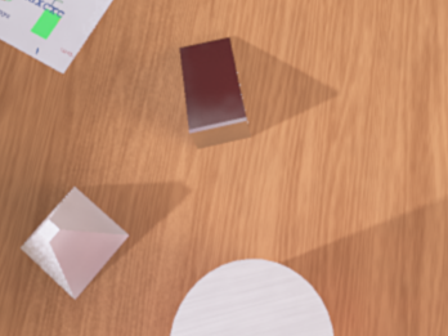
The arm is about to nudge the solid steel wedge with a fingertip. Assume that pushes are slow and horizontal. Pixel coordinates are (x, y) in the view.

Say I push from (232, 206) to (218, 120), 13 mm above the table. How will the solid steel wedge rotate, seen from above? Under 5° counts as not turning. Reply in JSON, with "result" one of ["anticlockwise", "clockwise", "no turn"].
{"result": "no turn"}
